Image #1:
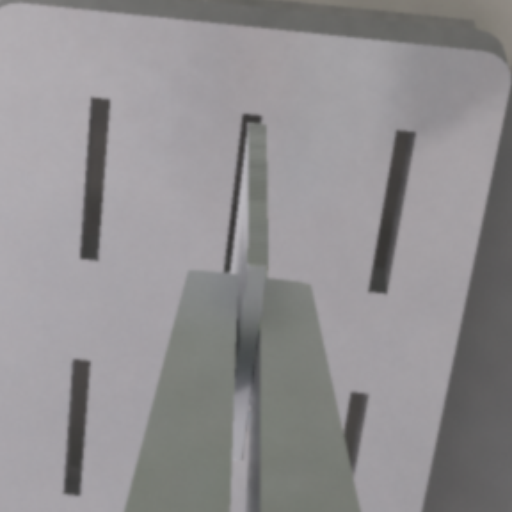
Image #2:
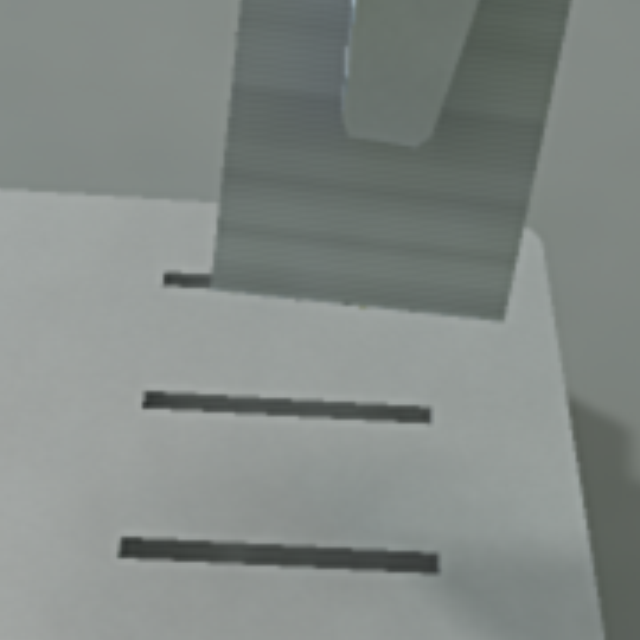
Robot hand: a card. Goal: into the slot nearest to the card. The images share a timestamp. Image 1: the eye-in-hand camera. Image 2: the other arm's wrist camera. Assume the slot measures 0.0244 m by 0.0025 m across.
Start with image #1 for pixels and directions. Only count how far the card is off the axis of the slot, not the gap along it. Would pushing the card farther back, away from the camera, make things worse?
No
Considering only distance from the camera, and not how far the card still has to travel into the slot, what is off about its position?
It is too close to the camera
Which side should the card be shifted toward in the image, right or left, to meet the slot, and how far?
Left, 1 mm
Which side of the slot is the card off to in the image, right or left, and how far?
Right, 1 mm
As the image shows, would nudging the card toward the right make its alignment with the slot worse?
Yes
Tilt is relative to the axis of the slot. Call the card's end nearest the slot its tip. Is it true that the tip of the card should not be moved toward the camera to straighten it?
No
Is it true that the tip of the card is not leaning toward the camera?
Yes
